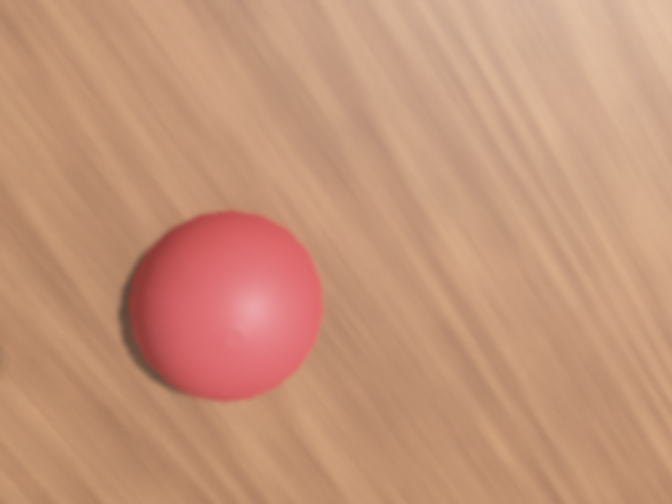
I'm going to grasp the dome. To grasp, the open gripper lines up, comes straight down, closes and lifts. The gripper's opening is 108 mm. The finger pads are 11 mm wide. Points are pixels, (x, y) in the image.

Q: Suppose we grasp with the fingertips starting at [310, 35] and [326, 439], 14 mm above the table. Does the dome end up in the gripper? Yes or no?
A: No
